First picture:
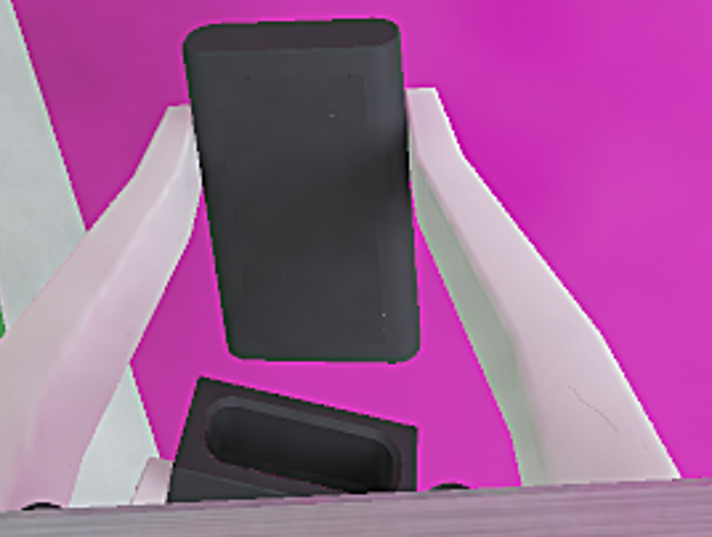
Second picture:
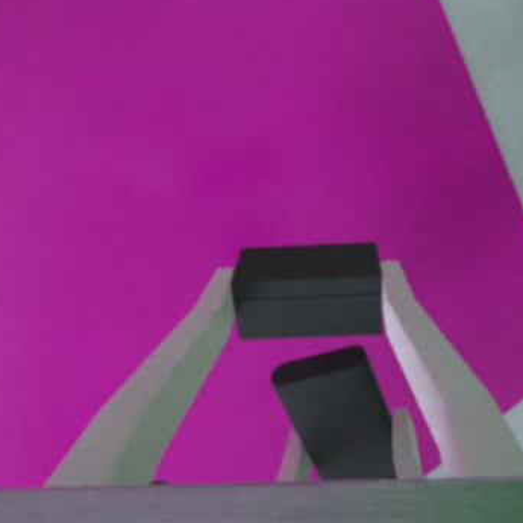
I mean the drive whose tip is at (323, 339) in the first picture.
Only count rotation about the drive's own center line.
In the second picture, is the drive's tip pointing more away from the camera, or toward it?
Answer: toward

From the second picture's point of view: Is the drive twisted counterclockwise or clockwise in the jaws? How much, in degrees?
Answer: 6° counterclockwise

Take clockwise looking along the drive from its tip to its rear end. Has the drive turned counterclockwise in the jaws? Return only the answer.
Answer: yes

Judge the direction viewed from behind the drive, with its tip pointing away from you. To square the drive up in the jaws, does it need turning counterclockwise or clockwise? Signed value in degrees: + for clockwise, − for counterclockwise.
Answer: -6
